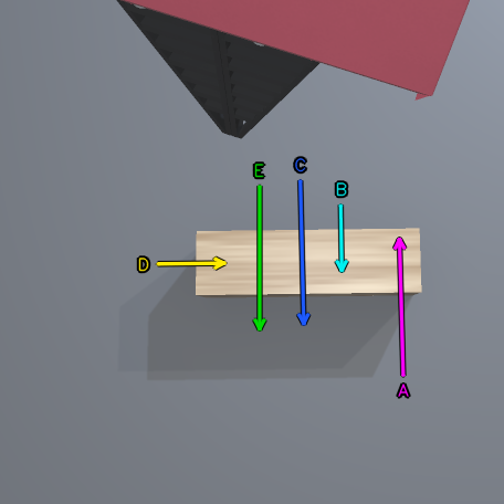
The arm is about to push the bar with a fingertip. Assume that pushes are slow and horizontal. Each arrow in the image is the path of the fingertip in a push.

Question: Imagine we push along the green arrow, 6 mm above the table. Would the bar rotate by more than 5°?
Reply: Yes.
